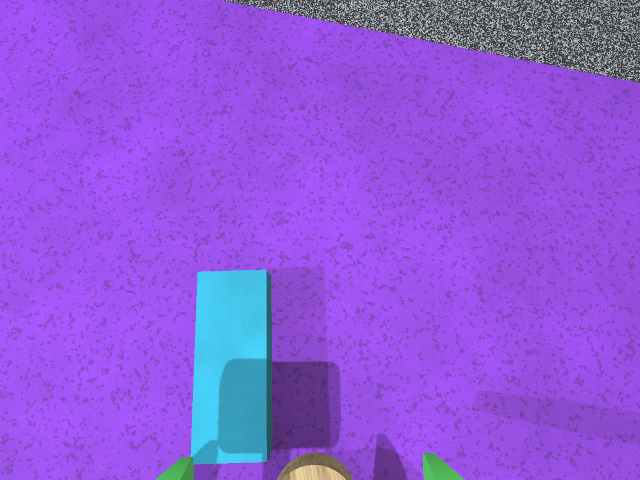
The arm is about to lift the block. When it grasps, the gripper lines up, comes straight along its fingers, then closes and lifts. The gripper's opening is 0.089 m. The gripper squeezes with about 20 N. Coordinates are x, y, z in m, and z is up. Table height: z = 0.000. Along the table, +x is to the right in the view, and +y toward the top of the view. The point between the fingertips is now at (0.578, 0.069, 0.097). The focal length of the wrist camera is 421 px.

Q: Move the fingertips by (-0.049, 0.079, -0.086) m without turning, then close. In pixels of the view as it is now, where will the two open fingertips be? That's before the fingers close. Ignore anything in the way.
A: (166, 290) and (306, 288)

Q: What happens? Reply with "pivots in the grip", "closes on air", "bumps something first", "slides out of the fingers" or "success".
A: success
